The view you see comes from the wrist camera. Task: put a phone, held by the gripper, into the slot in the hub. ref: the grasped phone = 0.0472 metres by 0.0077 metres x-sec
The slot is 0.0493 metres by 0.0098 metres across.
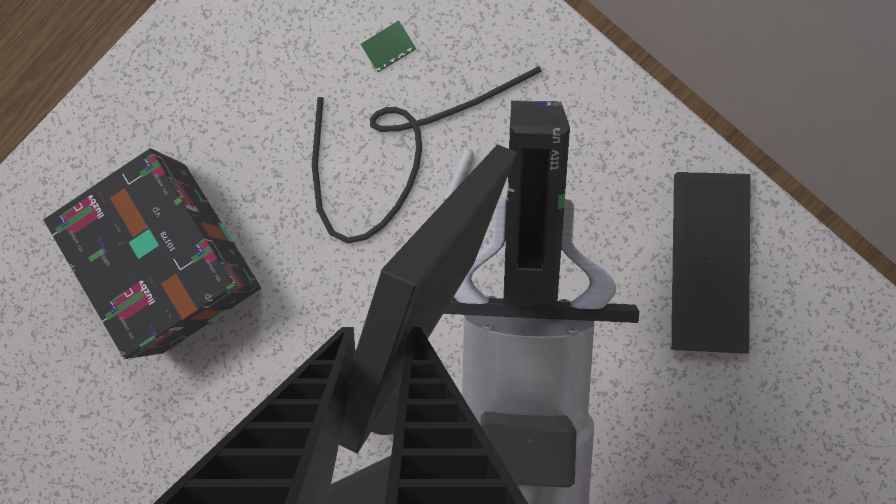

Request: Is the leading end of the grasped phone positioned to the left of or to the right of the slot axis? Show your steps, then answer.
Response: Tip at (485, 205), slot at (532, 211)
Gap along the axis ≈ 14.0 mm
Pushed straight in, it lands at (487, 194)
Its miss has a component of 46.3 px left
Scale that way ≈ 2.55 px/mm
Offset = 46.3 / 2.55 = 18.2 mm
So: left

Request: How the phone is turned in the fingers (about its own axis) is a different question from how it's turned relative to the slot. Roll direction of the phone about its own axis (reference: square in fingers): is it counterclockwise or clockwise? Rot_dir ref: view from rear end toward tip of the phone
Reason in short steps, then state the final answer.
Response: Across its tip, its midline runs from (476, 201) to (495, 209)
Square in the fingers, that would run from (475, 204) to (495, 206)
So it's rolled about 19° clockwise
So: clockwise

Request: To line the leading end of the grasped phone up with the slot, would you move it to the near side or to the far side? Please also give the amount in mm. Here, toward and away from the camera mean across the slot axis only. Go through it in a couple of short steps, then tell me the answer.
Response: Tip at (485, 205), slot at (532, 211)
Gap along the axis ≈ 14.0 mm
Pushed straight in, it lands at (487, 194)
Its miss has a component of 16.2 px to the near side
Scale that way ≈ 2.42 px/mm
Offset = 16.2 / 2.42 = 6.7 mm
So: 6.7 mm to the far side

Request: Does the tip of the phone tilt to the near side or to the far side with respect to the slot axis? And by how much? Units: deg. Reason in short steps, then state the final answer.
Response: Tip at (485, 205)
50 mm back along its center line: (450, 254)
If it were straight, that would be at (478, 258)
The difference has a component of 1.7 px to the near side
At about 3.02 px/mm, that's 1.7 / 3.02 = 0.6 mm
Its rear end leans asin(0.6 / 50) = 1° that way, so its tip points to the far side
So: 1° to the far side

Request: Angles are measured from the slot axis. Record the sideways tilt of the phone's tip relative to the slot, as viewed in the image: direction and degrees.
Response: Right, 10°

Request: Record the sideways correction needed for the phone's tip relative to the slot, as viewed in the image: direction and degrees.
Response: Left, 10°

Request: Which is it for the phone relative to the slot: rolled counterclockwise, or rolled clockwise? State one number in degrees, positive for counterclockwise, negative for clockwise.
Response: -18

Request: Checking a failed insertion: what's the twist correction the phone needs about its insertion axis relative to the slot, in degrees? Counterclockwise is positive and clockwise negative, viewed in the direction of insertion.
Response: 18°

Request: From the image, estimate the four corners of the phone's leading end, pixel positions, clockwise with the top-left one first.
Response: (497, 143), (517, 151), (474, 262), (456, 255)
